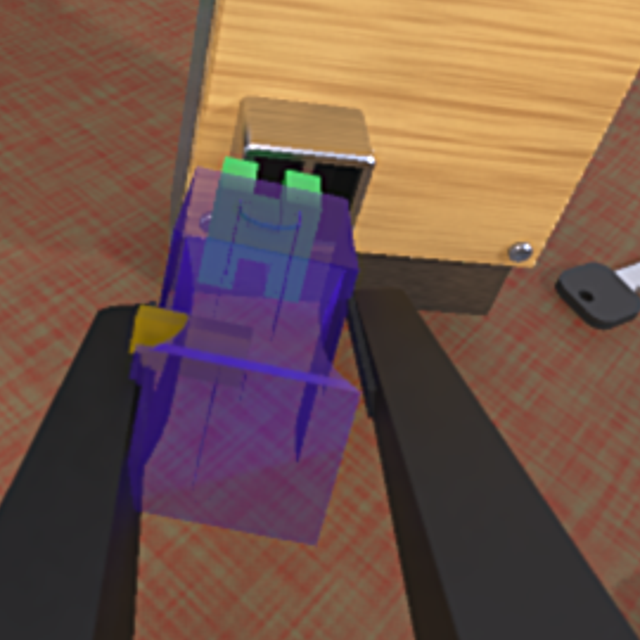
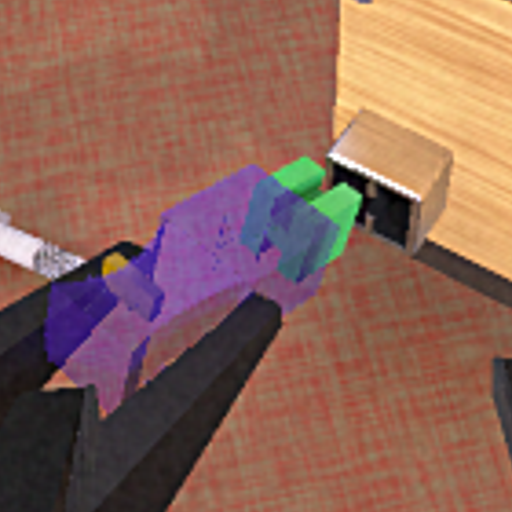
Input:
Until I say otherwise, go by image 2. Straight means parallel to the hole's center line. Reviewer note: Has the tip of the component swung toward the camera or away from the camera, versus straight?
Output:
The tip has swung 18° away from the camera.
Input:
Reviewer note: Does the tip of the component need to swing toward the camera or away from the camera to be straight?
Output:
The tip needs to swing 18° toward the camera.
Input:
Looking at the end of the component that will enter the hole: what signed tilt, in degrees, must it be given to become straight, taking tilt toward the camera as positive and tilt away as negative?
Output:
18°
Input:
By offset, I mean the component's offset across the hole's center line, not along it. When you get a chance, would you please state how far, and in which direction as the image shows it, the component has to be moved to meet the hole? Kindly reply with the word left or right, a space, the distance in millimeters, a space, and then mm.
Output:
right 8.0 mm
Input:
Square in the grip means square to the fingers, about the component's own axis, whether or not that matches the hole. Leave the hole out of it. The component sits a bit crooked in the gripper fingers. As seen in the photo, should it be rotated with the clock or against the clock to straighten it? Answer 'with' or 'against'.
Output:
against
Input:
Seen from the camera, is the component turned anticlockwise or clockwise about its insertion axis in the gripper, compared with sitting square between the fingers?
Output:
Clockwise
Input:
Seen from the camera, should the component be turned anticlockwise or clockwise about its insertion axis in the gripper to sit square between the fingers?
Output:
Anticlockwise
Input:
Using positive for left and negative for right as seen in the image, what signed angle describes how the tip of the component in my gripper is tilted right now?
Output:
-15°
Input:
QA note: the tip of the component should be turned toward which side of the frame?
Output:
Left
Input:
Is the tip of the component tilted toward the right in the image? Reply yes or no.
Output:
yes
